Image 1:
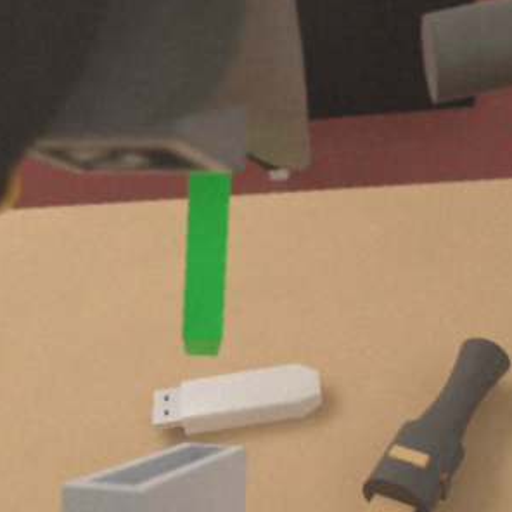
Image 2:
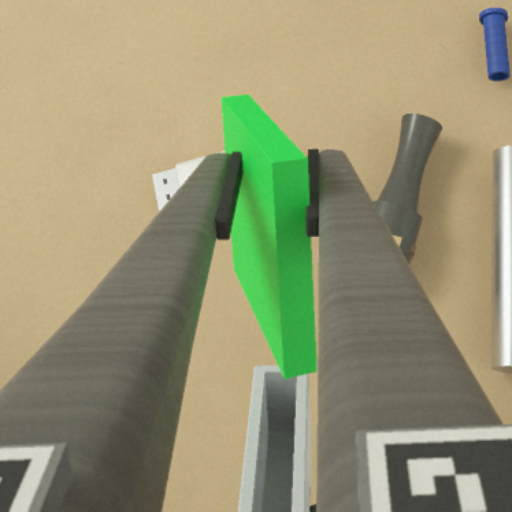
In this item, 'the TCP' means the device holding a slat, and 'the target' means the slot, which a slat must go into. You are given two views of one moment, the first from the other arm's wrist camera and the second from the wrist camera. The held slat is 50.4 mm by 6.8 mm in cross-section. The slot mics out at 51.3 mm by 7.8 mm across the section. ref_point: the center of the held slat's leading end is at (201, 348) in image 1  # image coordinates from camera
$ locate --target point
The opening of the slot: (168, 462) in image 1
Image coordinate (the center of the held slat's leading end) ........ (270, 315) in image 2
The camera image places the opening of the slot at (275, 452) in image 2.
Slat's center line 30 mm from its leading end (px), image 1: (209, 187)
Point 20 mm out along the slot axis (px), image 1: (170, 344)
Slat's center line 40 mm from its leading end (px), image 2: (260, 147)
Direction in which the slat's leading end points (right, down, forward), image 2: [0.03, 0.96, 0.26]
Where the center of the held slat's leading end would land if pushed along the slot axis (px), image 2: (274, 382)
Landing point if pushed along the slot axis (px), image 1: (199, 447)

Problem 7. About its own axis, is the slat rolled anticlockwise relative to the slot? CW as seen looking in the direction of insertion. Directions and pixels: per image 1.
Yes

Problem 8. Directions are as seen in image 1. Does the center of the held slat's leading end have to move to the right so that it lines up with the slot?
No

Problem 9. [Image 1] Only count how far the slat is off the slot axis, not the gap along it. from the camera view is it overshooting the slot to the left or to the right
to the right

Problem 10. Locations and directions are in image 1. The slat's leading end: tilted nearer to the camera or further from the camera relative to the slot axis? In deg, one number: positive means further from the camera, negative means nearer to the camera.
-5

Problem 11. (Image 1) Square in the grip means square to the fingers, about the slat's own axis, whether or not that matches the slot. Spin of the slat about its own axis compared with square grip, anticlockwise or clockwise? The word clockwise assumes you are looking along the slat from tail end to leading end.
Anticlockwise

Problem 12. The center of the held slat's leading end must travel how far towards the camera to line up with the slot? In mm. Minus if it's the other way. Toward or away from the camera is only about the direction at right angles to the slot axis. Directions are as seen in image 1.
21

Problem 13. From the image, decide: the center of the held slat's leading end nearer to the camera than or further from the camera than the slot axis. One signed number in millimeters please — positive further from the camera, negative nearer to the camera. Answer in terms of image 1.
21
